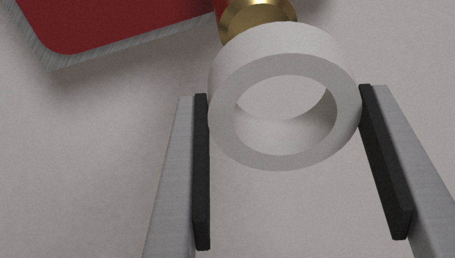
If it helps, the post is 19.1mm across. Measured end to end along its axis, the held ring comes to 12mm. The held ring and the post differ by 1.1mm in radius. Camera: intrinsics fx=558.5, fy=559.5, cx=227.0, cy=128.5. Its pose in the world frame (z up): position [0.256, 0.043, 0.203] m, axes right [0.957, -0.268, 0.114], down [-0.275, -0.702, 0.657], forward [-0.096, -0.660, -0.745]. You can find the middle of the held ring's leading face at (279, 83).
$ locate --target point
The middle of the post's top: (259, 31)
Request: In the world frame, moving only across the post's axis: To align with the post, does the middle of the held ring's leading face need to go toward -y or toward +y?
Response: +y
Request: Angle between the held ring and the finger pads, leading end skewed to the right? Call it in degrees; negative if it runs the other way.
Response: 0
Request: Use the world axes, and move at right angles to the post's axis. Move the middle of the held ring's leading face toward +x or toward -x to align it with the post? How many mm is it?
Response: -x, 1.0 mm
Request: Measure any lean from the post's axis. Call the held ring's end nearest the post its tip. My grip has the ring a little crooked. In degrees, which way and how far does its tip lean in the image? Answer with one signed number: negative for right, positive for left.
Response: -5°
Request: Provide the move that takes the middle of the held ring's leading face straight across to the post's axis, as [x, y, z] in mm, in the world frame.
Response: [-1.0, 3.5, 0.0]
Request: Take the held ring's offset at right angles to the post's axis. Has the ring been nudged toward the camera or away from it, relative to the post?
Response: Away from it
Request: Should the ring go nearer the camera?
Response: Yes
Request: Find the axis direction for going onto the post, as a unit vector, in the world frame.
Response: [0.00, 0.00, -1.00]
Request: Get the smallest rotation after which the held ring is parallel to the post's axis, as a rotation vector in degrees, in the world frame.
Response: [1, 5, 0]
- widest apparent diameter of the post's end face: 64 px
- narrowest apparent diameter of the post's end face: 54 px
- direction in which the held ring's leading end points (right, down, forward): [-0.03, -0.66, 0.75]
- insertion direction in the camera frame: [-0.11, -0.66, 0.75]
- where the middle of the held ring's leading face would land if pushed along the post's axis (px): (266, 42)
